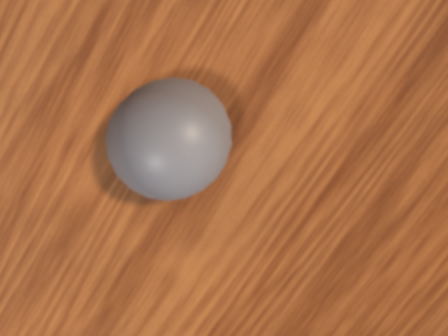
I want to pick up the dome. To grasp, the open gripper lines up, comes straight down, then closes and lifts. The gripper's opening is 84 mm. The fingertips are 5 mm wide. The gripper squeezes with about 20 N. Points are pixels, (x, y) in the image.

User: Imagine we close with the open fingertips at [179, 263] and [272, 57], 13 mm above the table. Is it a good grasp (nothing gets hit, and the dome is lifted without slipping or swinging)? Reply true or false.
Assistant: false
